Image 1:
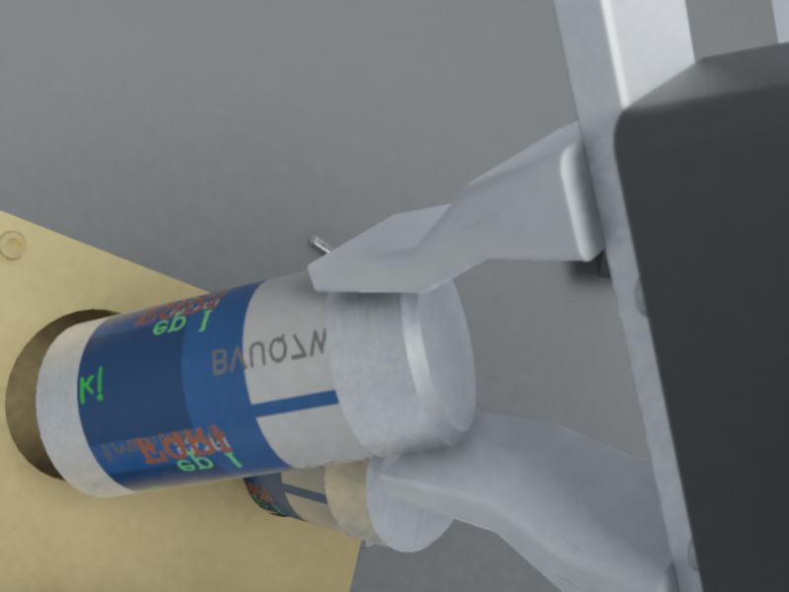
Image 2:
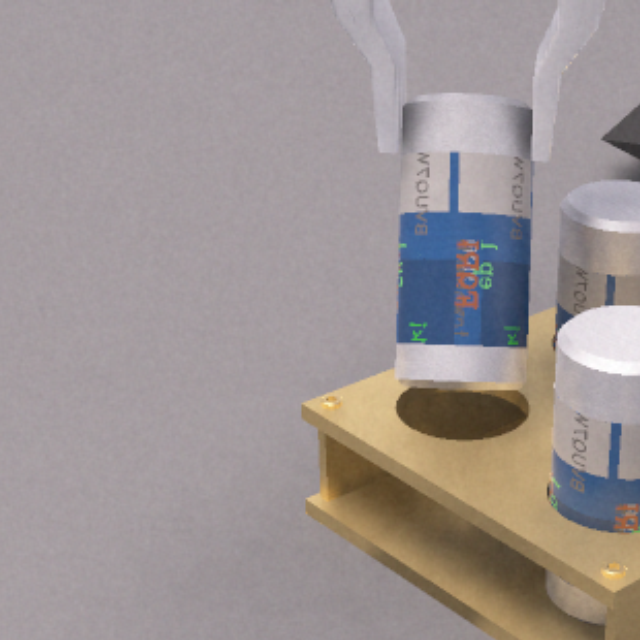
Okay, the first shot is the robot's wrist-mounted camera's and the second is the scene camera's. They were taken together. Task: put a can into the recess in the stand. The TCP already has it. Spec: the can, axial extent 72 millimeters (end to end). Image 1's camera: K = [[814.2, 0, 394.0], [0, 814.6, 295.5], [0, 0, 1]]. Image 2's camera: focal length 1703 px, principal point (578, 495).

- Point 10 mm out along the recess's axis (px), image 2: (463, 372)
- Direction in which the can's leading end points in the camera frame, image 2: [-0.04, 1.00, 0.08]

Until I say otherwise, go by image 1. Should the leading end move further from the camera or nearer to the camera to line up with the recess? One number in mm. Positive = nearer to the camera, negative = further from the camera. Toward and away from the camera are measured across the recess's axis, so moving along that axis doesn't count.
-3.4
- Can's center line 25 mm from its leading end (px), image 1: (205, 388)
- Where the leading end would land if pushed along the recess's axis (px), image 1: (74, 405)
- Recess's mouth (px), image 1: (93, 395)
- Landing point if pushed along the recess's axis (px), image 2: (460, 415)
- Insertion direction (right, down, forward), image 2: [-0.05, 0.85, 0.52]

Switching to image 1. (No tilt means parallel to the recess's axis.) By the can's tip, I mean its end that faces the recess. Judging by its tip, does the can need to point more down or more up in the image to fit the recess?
up

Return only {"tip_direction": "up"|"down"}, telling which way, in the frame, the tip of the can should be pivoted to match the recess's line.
{"tip_direction": "up"}
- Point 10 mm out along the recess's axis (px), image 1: (118, 400)

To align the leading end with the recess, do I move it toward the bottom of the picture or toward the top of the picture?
Up

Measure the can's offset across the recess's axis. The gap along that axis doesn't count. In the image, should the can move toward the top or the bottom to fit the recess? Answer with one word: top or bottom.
top

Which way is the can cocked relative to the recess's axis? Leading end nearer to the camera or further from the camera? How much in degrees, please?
20 degrees nearer

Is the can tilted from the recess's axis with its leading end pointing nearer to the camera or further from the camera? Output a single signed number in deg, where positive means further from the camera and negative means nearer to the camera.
-20
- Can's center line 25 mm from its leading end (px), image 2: (463, 289)
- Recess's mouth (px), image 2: (462, 407)
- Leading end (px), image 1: (93, 409)
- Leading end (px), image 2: (460, 388)
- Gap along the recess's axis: 7.8 mm

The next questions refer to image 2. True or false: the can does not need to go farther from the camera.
False

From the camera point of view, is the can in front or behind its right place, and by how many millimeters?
In front, 4.3 mm
